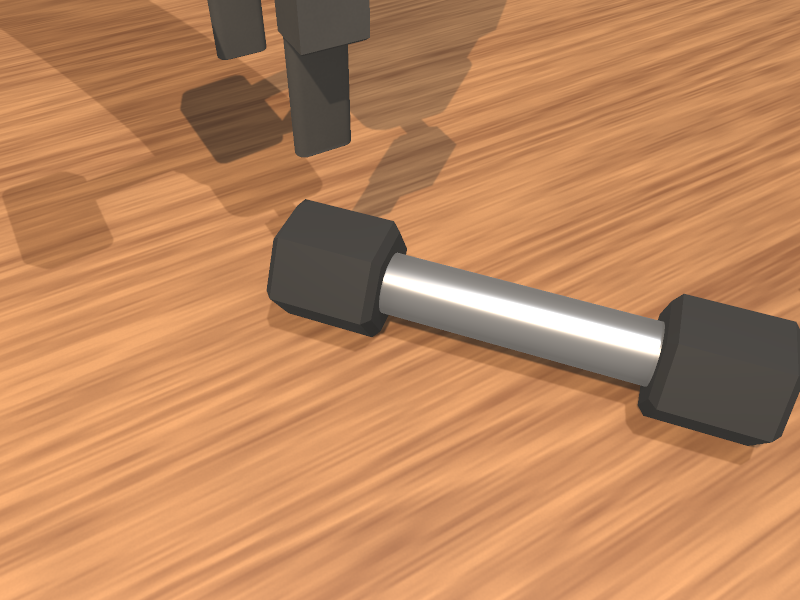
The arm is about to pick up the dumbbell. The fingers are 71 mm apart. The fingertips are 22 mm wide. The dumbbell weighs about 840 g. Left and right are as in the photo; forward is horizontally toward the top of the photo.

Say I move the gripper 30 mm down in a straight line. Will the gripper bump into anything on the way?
Yes
